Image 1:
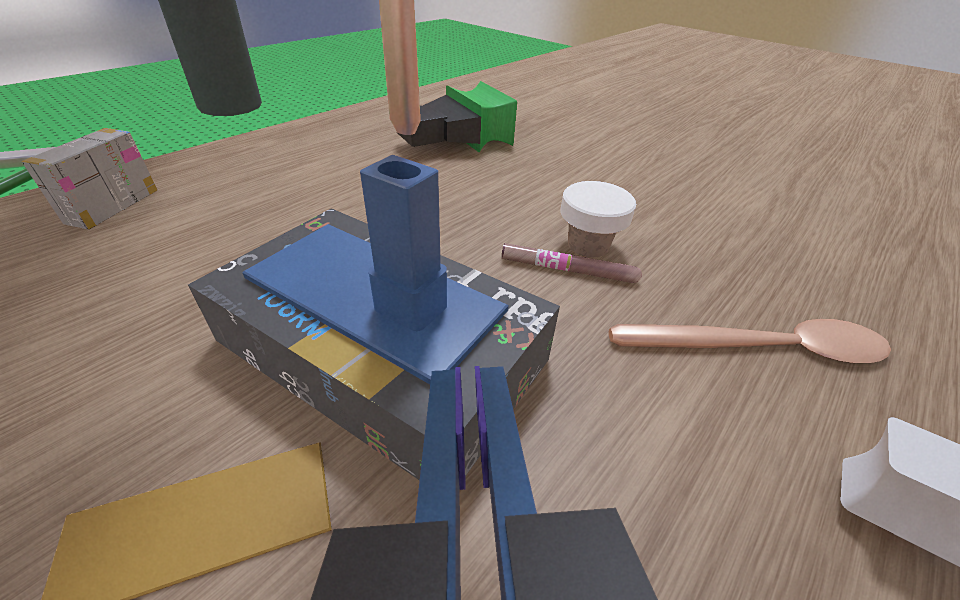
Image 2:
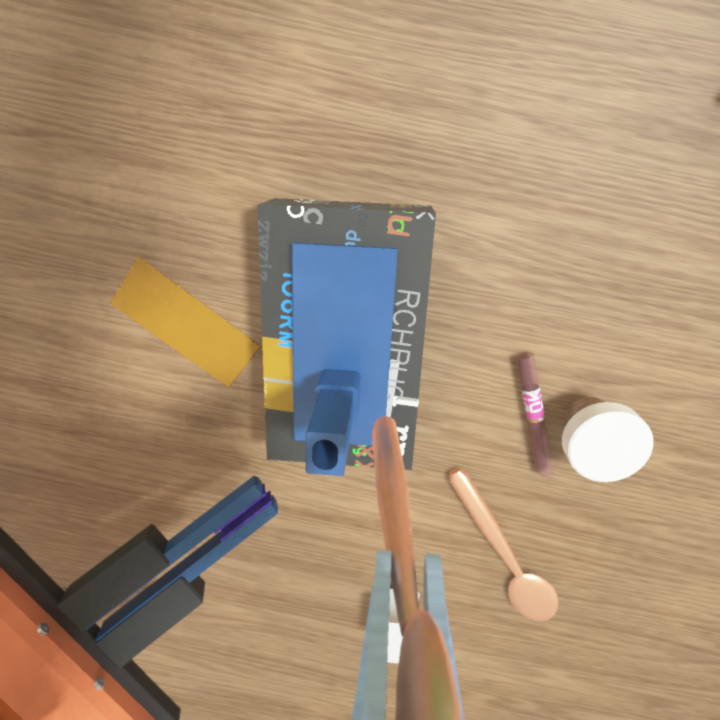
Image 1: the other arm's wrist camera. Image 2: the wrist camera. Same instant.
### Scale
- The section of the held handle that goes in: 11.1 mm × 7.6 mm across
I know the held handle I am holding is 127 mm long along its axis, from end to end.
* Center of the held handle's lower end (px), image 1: [405, 132]
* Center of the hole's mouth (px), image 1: [399, 169]
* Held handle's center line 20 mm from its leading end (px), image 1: [401, 64]
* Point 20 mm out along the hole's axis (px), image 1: [393, 96]
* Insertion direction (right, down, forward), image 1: [-0.04, 0.75, 0.66]
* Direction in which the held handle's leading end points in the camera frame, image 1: [-0.02, 0.82, 0.57]
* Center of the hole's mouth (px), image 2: [325, 455]
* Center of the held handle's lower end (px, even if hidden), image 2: [383, 425]
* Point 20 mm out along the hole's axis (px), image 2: [316, 488]
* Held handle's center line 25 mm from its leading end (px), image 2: [388, 461]
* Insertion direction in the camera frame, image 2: [0.07, -0.37, 0.93]
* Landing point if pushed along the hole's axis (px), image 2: [383, 423]
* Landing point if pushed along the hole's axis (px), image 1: [406, 136]

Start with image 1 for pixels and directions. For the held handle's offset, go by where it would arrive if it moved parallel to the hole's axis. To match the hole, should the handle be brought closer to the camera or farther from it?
Closer

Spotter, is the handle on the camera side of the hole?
No

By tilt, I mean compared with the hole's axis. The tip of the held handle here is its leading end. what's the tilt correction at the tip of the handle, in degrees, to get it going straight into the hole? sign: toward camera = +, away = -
-6°

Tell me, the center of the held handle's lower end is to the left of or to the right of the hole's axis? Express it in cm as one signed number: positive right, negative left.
0.29

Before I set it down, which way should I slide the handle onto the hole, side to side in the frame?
Left

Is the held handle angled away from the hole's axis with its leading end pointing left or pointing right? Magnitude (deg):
0°

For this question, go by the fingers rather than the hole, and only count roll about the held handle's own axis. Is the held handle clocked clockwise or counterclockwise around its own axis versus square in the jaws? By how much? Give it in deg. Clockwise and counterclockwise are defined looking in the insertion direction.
Clockwise, 11°

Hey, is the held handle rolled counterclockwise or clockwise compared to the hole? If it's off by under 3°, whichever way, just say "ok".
Clockwise

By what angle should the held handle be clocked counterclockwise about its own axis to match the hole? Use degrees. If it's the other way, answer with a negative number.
9
